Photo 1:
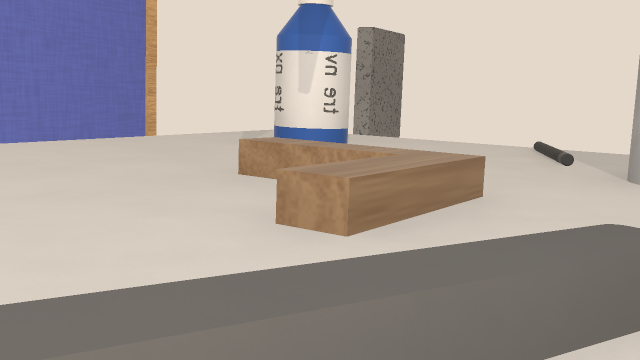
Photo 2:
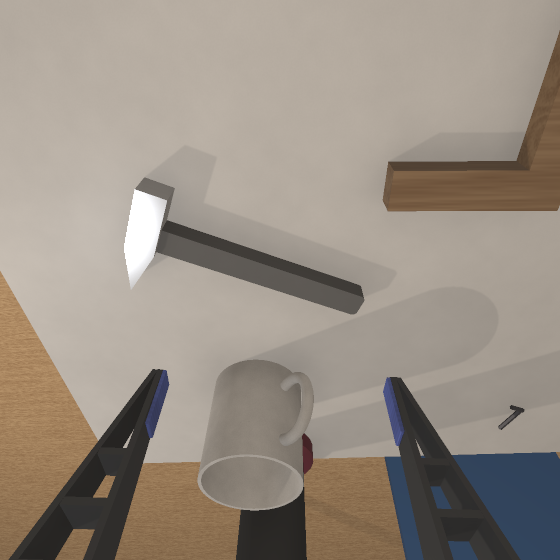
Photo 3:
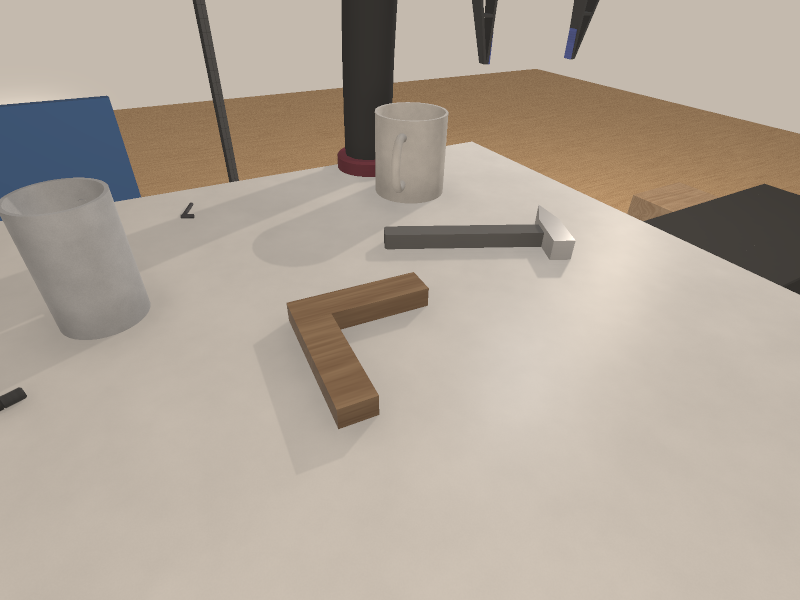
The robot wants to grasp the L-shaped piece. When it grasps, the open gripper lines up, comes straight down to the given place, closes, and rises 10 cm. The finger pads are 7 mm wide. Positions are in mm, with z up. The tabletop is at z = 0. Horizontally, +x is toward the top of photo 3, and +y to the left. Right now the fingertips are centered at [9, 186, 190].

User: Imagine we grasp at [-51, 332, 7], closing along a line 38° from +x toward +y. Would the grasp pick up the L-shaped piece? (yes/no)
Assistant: yes
